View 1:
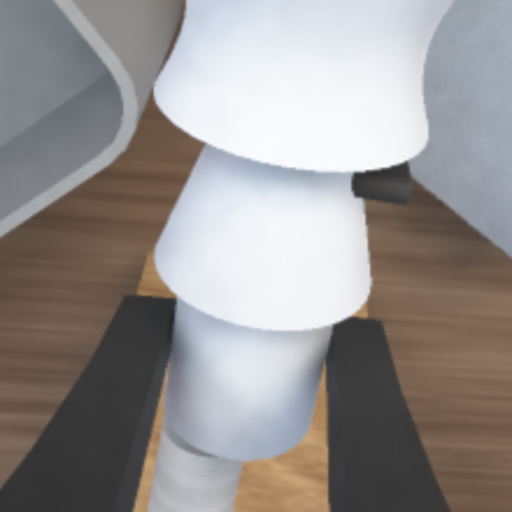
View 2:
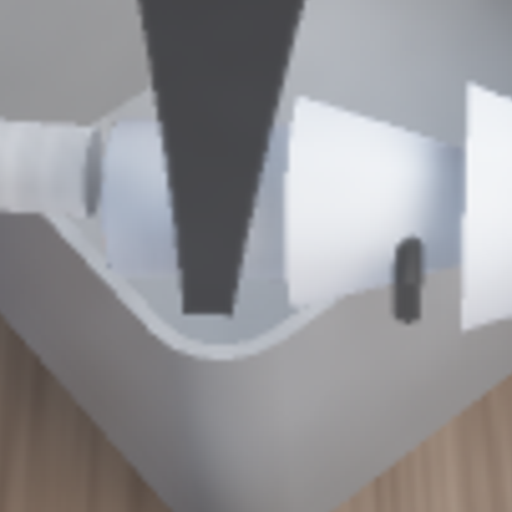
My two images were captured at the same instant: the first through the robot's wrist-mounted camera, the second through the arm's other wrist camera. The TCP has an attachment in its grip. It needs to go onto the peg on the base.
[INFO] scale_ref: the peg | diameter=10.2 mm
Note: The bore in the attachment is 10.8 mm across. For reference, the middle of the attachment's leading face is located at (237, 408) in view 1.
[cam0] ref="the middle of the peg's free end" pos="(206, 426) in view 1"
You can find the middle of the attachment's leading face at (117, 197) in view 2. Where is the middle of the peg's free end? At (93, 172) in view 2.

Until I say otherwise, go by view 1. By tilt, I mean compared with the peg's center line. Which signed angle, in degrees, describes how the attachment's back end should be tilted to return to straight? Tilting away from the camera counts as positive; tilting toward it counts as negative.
+2°
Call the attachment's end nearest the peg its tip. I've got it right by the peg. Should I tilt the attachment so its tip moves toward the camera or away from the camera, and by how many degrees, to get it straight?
Tip toward the camera, 2°
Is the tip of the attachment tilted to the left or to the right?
The tip is tilted to the right.
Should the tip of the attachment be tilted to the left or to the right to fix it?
The tip should be tilted to the left.
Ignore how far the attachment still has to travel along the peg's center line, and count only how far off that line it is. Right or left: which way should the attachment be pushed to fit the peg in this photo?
It should be pushed to the left.
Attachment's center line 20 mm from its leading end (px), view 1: (264, 263)
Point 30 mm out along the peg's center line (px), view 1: (252, 199)
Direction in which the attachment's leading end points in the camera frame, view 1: [-0.17, 0.86, 0.48]
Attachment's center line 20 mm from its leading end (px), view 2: (298, 202)
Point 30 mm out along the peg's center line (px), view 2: (362, 192)
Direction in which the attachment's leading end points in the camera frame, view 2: [-0.99, -0.03, 0.10]
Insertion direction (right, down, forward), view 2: [-0.99, -0.08, 0.08]
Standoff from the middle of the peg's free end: 3.2 mm
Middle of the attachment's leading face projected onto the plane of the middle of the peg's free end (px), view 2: (88, 195)
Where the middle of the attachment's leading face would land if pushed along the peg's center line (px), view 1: (232, 430)
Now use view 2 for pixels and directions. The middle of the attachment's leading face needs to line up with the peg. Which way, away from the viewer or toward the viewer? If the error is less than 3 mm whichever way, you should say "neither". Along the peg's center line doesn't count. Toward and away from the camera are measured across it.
neither
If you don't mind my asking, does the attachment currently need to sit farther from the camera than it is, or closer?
farther
